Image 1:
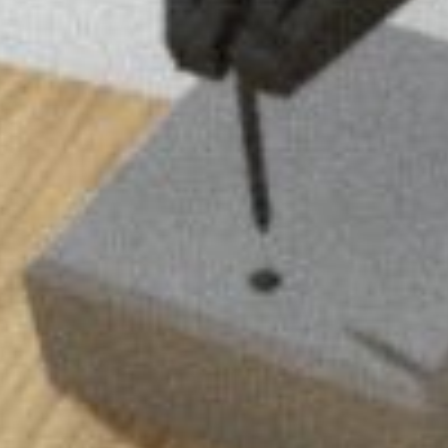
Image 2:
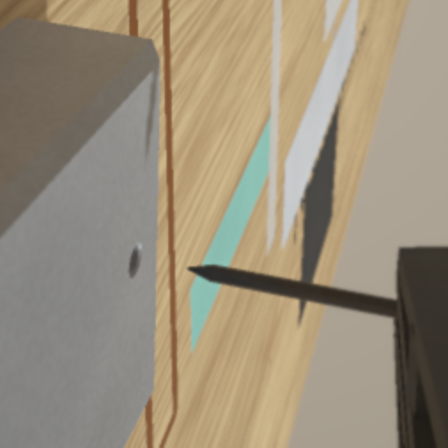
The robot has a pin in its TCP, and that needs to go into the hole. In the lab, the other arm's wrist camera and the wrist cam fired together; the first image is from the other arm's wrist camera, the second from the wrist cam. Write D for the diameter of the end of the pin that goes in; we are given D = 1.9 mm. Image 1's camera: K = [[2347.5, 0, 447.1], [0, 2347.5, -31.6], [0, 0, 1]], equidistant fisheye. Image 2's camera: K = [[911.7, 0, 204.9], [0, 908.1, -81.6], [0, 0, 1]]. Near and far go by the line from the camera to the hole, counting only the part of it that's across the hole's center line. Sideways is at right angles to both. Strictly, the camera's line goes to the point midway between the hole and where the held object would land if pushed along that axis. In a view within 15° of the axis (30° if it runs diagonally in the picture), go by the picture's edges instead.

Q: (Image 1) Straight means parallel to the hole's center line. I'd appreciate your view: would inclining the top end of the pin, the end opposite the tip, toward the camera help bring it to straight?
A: No
